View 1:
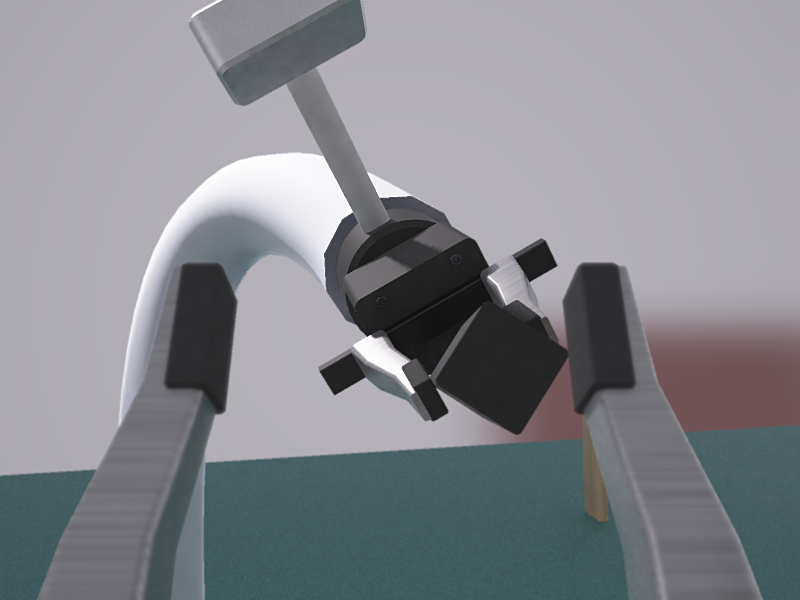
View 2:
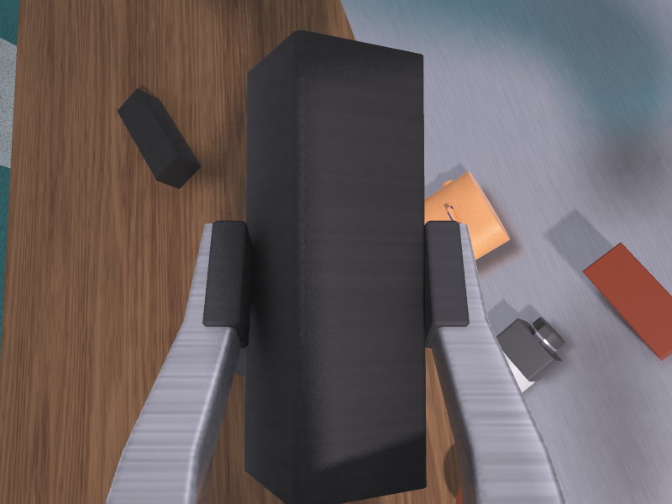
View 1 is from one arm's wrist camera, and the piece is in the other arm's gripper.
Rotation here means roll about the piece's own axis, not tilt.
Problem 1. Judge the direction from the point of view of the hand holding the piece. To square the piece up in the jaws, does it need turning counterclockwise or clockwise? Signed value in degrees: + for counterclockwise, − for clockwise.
27
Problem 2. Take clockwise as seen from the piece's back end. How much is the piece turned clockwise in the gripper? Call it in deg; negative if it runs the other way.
27
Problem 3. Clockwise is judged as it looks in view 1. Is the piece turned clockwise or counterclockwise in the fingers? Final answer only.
Counterclockwise
